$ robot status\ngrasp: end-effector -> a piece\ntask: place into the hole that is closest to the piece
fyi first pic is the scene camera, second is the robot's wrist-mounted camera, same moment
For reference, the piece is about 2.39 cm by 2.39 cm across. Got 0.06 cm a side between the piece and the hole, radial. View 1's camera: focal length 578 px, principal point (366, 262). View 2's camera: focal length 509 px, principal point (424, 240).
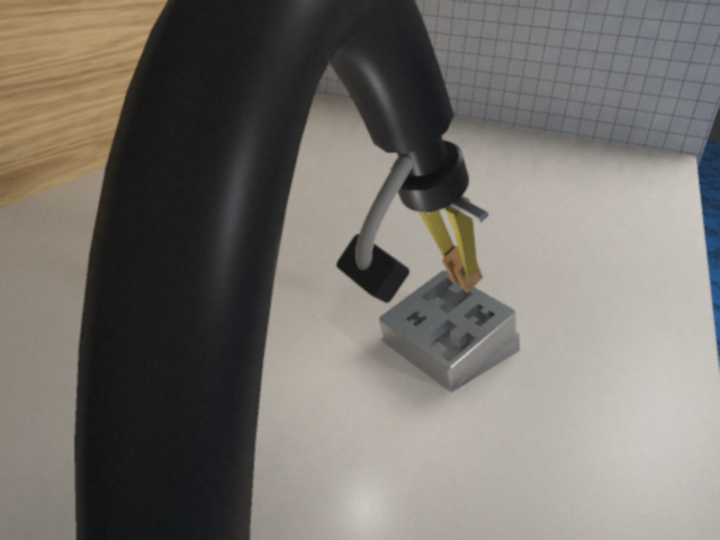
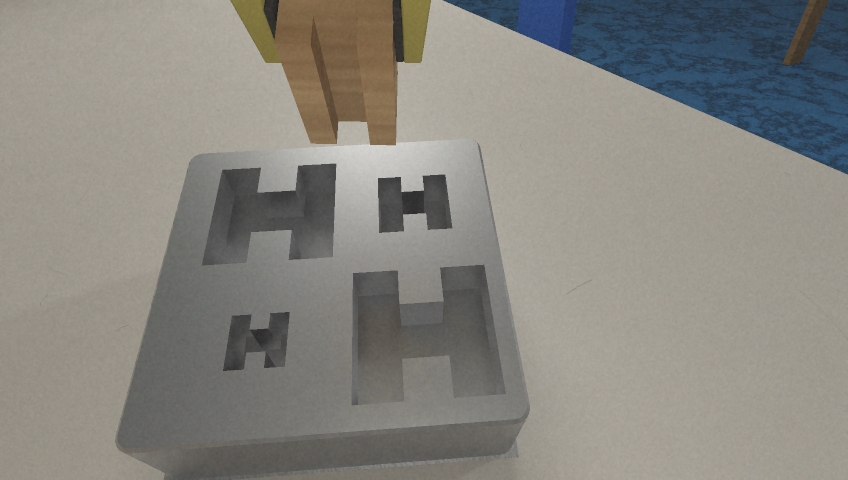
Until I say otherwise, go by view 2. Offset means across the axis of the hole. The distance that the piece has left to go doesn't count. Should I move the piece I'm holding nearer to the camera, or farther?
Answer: I should move it nearer.
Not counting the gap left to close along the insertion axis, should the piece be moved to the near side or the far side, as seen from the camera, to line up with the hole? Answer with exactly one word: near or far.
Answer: near
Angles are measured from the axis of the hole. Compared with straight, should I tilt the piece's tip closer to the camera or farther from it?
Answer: Closer to the camera.
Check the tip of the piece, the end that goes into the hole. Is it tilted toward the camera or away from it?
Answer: Away from it
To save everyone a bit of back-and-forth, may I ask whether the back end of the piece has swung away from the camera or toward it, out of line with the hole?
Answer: Toward
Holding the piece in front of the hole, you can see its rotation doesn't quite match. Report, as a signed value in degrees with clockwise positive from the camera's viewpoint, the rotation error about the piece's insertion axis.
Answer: +4 degrees
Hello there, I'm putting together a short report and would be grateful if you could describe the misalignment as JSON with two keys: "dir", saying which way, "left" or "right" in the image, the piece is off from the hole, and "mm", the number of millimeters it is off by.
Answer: {"dir": "left", "mm": 15.7}
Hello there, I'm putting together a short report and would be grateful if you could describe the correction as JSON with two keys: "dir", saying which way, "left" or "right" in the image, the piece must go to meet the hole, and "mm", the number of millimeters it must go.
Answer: {"dir": "right", "mm": 15.7}
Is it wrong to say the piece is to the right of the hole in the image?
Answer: Yes
